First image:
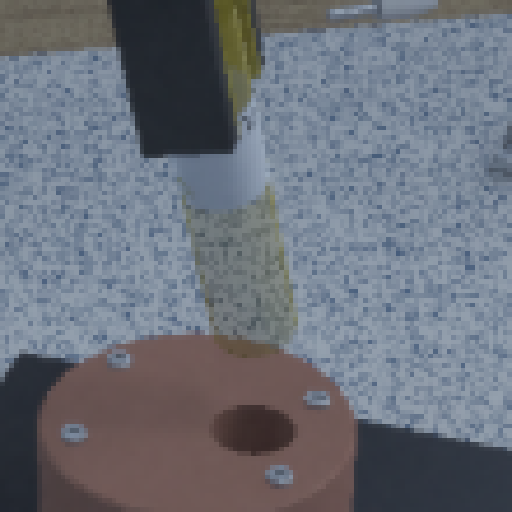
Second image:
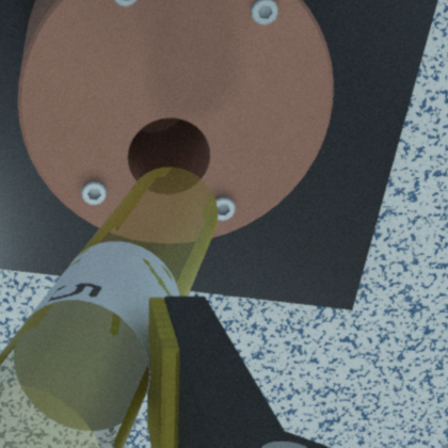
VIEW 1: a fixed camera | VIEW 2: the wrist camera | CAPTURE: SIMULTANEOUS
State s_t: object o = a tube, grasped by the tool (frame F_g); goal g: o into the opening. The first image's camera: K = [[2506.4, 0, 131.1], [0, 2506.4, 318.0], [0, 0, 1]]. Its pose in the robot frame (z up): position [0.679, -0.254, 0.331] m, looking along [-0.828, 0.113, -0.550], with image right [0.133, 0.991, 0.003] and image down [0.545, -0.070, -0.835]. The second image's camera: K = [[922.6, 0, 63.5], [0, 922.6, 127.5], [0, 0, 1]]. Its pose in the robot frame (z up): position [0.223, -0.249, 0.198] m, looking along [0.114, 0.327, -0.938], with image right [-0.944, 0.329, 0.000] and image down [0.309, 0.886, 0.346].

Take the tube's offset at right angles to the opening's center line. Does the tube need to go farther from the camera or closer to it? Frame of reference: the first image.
Farther from the camera, by 2.3 mm.
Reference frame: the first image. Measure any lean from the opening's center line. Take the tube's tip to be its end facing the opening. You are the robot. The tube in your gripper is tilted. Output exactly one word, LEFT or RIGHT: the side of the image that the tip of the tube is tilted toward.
RIGHT
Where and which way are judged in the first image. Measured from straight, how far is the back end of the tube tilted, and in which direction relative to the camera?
16°, toward the camera
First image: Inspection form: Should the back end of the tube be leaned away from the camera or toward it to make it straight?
The back end should be leaned 16° away from the camera.
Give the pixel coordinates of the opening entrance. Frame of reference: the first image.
(253, 429)
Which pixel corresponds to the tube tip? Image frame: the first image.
(255, 328)
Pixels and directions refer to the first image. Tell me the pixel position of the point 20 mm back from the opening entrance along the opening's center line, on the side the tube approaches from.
(255, 356)
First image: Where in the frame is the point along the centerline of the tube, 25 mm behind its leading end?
(239, 251)
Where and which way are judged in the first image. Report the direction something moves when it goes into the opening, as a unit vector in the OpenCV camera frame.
[0.00, 0.84, 0.55]
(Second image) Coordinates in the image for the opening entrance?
(168, 156)
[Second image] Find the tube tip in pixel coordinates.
(172, 210)
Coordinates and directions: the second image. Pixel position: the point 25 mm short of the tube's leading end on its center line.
(148, 251)
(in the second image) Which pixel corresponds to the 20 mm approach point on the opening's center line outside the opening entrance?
(178, 191)
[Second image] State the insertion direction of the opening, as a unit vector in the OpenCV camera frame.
[0.00, -0.35, 0.94]
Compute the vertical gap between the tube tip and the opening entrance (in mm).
29.1
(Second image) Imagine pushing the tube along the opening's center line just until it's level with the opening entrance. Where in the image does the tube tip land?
(158, 156)
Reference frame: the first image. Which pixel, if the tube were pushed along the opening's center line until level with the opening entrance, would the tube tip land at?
(251, 435)
